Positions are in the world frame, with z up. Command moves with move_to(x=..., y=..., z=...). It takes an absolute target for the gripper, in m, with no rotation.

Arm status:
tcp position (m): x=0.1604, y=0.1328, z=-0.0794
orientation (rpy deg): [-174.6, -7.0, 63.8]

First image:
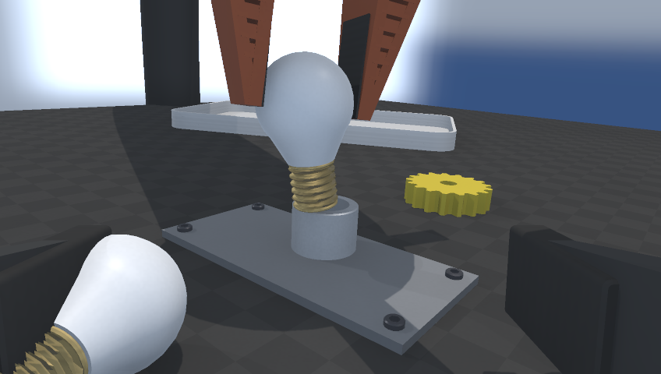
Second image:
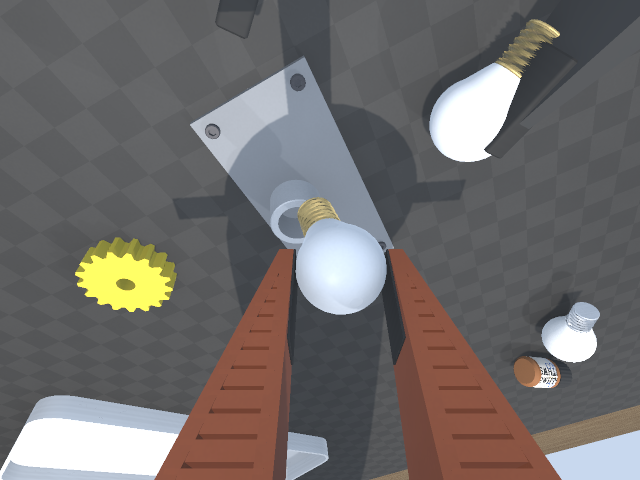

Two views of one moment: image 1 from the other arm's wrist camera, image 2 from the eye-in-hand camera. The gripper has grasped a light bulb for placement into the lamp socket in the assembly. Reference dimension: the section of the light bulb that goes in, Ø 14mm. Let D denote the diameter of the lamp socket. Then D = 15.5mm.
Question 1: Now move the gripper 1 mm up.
move_to(x=0.1604, y=0.1328, z=-0.0784)

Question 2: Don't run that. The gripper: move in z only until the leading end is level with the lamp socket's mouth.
move_to(x=0.1604, y=0.1328, z=-0.0817)
